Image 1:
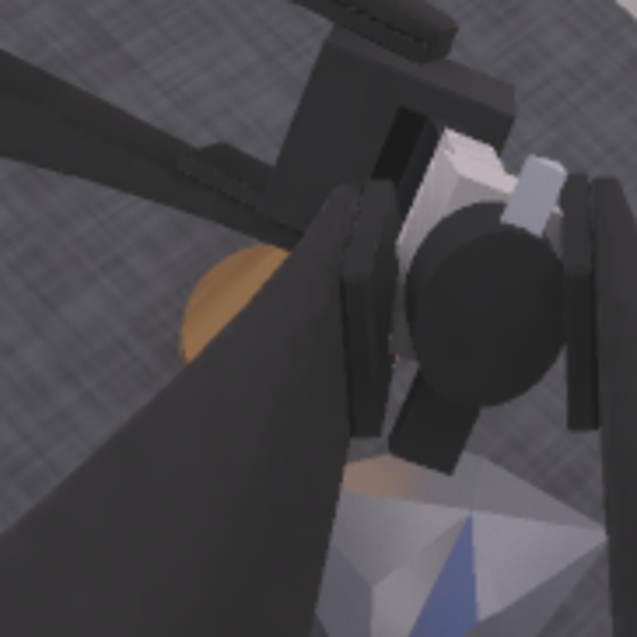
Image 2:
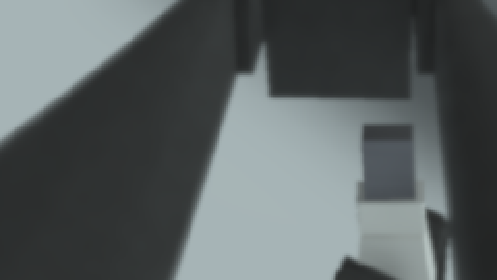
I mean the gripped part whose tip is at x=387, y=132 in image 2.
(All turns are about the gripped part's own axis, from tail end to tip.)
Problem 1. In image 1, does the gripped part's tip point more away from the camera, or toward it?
Away
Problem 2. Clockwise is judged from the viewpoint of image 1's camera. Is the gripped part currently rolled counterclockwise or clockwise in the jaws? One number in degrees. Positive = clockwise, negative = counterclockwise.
25
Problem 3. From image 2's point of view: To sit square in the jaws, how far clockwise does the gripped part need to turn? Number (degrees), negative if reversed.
25
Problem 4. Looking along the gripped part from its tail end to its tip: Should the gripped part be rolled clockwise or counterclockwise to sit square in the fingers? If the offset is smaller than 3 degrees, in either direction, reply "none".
Counterclockwise
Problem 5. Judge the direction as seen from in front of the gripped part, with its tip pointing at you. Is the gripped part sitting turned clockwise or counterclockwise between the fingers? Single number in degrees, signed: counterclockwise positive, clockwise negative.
25
